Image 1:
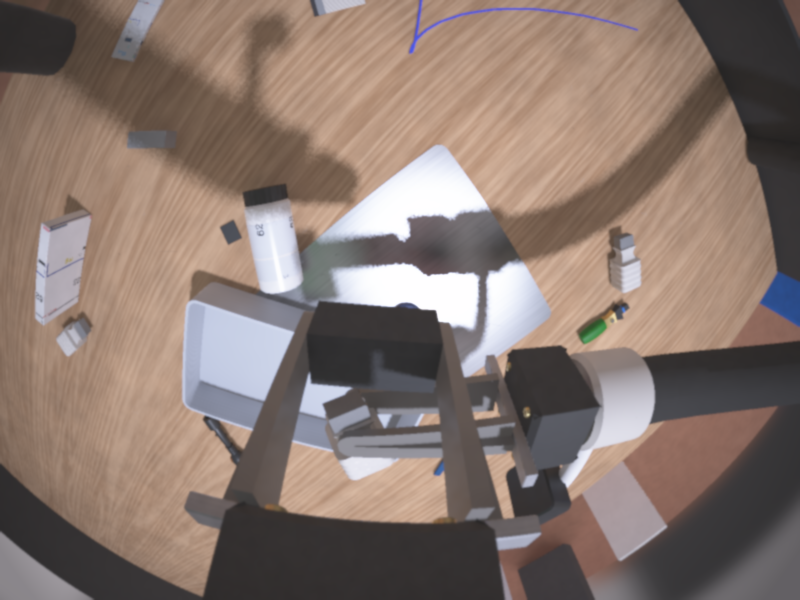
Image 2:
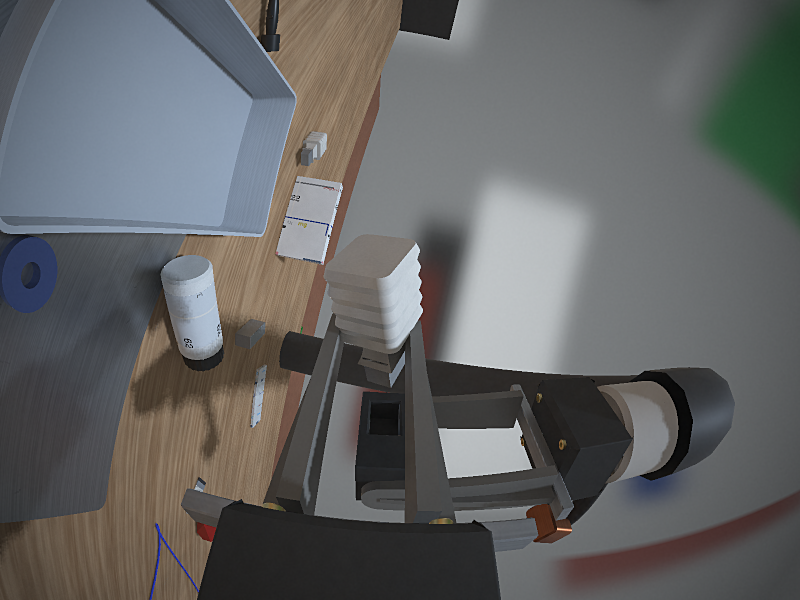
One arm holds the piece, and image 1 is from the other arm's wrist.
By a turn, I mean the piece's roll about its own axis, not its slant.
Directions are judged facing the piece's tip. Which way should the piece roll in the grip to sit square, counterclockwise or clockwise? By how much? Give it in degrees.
23° clockwise
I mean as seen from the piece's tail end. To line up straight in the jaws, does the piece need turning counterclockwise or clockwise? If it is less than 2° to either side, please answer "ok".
counterclockwise
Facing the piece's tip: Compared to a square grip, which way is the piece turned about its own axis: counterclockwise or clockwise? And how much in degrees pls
23° counterclockwise
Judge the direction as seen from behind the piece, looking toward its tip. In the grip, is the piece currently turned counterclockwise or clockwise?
clockwise
